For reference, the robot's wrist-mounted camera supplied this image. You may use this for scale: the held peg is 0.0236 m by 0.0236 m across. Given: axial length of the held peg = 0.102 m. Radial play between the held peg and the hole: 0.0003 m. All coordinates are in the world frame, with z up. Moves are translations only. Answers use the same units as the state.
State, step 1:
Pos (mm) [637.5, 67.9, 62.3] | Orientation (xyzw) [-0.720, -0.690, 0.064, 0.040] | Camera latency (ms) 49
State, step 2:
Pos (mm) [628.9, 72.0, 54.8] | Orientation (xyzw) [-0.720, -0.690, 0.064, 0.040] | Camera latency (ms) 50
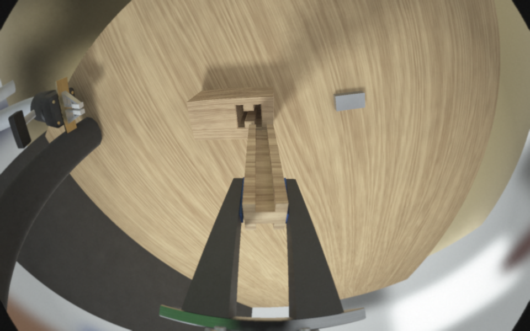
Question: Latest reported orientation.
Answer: [-0.720, -0.690, 0.064, 0.040]

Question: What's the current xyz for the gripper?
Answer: [628.9, 72.0, 54.8]

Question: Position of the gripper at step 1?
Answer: [637.5, 67.9, 62.3]
